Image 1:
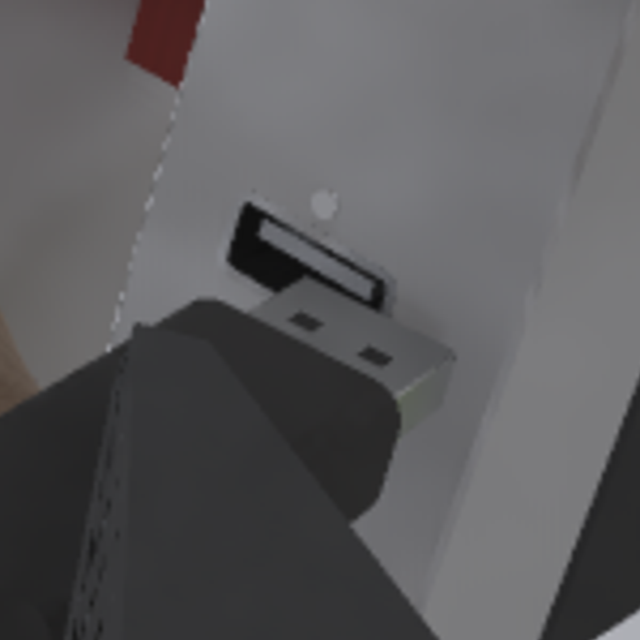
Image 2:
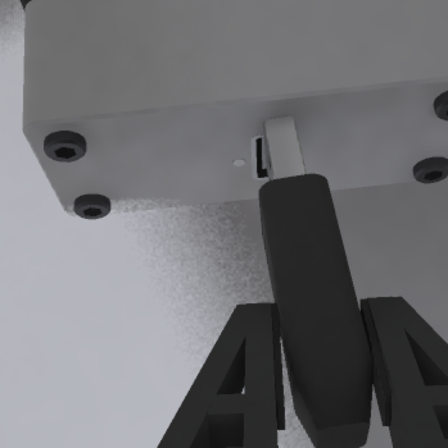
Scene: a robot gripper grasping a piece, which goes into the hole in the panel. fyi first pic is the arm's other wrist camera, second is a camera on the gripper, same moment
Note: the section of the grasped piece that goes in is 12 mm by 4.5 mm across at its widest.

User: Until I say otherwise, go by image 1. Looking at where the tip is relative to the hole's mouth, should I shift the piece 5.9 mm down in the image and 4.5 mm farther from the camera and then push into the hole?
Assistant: No. That move goes the wrong way. Tilt the piece's rear end 6° up in the image and 2° farther from the camera, pivoting on its tip. Shift the piece 5.9 mm up in the image and 4.5 mm farther from the camera. Then push it straight in.
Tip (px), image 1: (373, 341)
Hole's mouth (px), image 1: (305, 273)
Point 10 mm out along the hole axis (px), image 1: (219, 305)
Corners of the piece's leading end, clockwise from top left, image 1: (305, 274), (459, 350), (442, 408), (289, 331)
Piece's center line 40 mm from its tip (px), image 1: (31, 574)
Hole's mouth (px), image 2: (272, 157)
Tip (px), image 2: (279, 141)
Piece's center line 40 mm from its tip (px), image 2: (332, 390)
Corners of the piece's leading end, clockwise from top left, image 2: (262, 118), (293, 114), (294, 163), (266, 167)
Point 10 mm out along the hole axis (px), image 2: (279, 212)
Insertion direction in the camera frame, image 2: [-0.09, -0.90, 0.43]
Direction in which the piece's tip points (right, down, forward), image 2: [-0.13, -0.84, 0.53]
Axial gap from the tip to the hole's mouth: 1.8 mm
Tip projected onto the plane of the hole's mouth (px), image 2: (277, 131)
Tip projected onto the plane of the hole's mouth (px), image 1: (387, 334)
